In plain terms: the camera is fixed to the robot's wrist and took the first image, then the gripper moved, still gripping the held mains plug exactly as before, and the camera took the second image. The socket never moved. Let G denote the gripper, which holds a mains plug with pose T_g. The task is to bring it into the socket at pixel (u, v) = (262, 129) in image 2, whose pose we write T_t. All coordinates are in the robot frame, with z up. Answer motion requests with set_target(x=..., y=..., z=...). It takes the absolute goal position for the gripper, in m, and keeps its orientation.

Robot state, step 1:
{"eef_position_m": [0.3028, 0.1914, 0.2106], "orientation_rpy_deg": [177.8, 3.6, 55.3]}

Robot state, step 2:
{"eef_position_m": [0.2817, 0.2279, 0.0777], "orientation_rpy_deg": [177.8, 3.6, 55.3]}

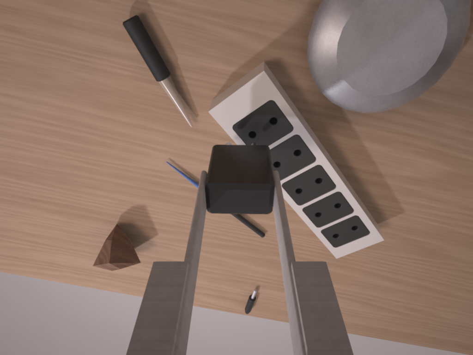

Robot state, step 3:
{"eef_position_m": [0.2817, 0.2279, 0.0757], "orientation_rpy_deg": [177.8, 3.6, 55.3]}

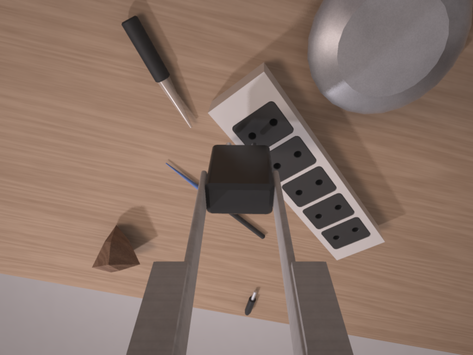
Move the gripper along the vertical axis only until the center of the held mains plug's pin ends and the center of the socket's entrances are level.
set_target(x=0.2817, y=0.2279, z=0.0687)
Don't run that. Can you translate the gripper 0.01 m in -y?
set_target(x=0.2817, y=0.2179, z=0.0757)
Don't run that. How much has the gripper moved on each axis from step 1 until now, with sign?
[-0.0211, 0.0365, -0.1349]
